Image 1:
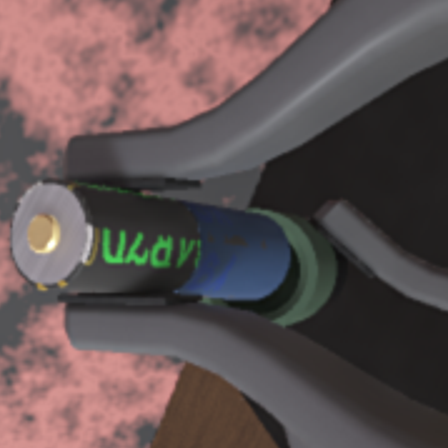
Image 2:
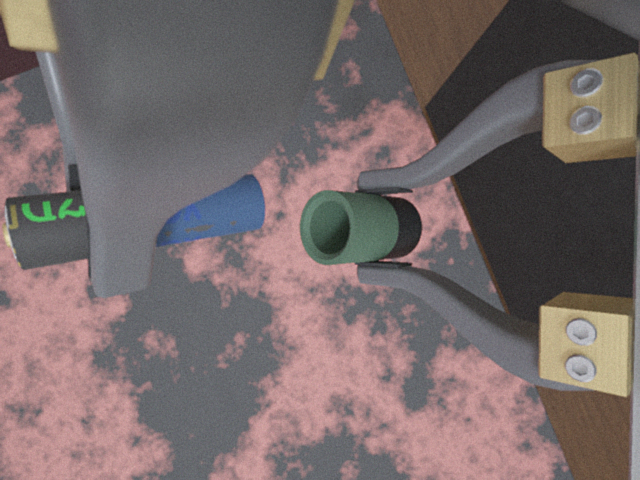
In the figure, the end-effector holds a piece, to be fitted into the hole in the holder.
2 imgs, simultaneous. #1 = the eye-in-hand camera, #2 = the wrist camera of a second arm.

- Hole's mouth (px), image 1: (253, 271)
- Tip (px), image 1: (251, 256)
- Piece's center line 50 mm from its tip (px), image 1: (47, 234)
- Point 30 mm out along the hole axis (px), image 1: (211, 275)
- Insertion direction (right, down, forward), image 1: [0.46, -0.04, 0.89]
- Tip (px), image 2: (254, 201)
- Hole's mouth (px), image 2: (325, 227)
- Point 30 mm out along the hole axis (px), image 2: (247, 227)
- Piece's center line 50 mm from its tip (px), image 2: (13, 234)
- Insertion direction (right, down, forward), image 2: [0.69, -0.02, 0.72]
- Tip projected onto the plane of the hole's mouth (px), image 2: (331, 206)
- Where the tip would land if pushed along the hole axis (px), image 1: (287, 254)
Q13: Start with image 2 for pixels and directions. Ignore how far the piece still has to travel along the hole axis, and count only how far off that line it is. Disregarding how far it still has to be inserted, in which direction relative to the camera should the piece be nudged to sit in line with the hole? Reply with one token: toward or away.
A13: away
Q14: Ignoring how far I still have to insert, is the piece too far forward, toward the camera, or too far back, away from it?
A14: It's too far forward.
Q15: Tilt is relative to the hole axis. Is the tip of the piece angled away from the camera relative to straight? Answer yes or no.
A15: no
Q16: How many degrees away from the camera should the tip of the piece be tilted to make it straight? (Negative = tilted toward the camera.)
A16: 15°
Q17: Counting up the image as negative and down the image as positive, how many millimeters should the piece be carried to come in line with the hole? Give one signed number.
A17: +7 mm
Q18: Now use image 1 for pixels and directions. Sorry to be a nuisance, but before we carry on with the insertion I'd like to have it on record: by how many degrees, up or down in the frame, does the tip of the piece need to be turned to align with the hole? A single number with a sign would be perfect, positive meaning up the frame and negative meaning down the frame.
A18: +4°
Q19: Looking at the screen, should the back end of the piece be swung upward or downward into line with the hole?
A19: downward
